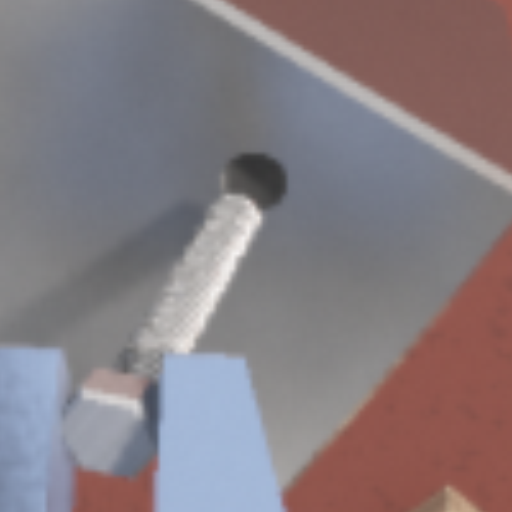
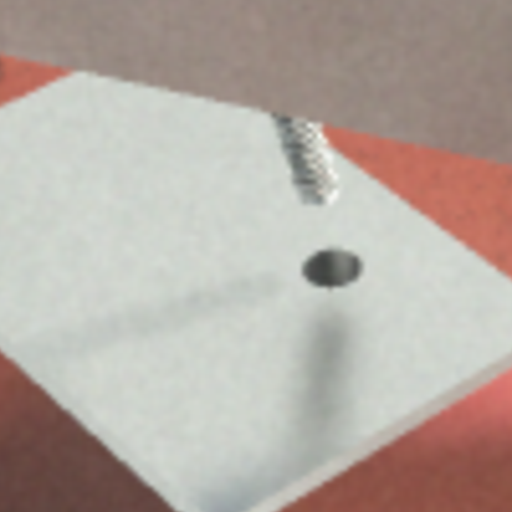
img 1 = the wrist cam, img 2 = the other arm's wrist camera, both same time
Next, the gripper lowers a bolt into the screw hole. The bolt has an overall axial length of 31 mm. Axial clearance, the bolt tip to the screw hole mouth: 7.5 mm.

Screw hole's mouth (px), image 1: (253, 182)
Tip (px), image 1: (236, 215)
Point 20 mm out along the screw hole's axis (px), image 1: (236, 309)
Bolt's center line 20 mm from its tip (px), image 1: (159, 348)
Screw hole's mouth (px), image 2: (332, 268)
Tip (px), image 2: (319, 195)
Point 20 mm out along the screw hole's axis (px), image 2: (313, 86)
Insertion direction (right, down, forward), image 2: [-0.01, 0.72, 0.70]
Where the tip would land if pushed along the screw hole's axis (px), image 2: (325, 260)
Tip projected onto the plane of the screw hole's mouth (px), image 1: (242, 172)

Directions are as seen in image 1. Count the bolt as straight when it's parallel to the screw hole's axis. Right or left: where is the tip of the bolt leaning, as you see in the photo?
right

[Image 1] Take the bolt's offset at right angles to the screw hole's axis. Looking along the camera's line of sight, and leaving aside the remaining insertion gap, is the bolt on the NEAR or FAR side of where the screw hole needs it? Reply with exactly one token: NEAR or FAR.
NEAR

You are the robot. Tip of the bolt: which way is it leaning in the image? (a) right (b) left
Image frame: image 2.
a

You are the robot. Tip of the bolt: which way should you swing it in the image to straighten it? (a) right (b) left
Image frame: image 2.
b

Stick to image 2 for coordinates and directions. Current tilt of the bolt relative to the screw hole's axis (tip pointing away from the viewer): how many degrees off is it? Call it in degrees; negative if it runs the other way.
-4

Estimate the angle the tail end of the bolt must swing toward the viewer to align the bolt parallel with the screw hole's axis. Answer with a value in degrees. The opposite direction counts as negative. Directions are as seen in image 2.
+4
